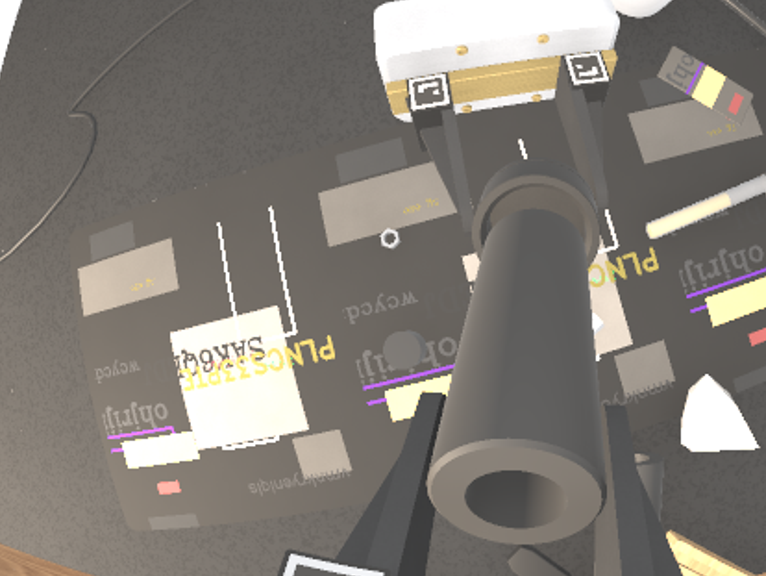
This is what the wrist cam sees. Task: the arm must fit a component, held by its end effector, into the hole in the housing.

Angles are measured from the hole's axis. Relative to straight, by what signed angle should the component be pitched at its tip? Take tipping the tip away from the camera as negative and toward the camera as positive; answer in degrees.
-2.4°
